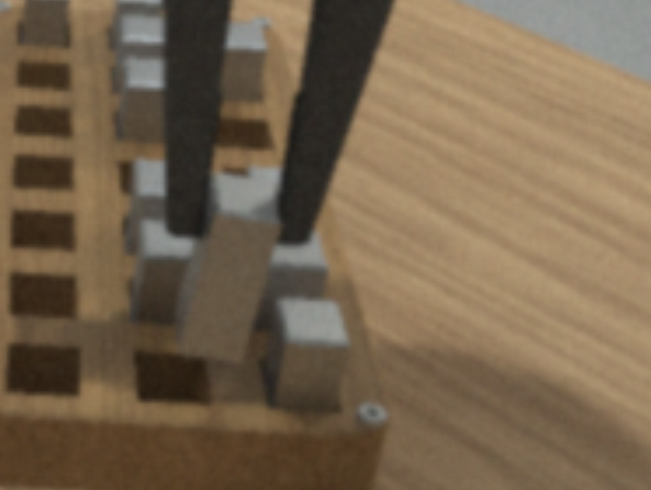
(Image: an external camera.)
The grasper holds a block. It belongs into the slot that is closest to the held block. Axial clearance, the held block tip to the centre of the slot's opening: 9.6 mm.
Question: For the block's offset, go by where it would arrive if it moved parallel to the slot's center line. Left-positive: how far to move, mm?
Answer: 5.9 mm
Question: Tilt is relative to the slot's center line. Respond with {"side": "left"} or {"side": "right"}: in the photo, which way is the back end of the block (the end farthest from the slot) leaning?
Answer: {"side": "right"}
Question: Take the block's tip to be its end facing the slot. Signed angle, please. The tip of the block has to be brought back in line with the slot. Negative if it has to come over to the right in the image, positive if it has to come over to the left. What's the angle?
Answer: -5.8°
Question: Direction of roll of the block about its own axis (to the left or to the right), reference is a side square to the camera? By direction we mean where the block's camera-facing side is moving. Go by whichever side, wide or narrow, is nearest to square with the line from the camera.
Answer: right
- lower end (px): [206, 340]
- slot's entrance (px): [171, 377]
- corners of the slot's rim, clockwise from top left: [132, 350], [205, 354], [212, 406], [136, 401]
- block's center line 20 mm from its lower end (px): [230, 252]
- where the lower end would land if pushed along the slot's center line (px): [200, 380]
